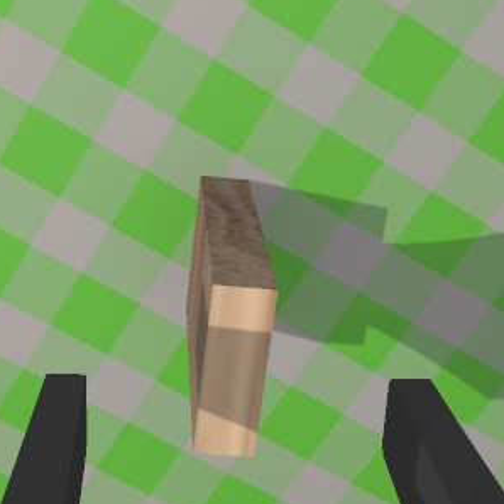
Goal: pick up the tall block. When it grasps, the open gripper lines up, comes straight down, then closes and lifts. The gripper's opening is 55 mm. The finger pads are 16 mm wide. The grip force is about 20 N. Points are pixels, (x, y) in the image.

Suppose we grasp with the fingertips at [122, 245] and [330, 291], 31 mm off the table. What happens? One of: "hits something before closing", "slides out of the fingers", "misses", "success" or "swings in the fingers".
success
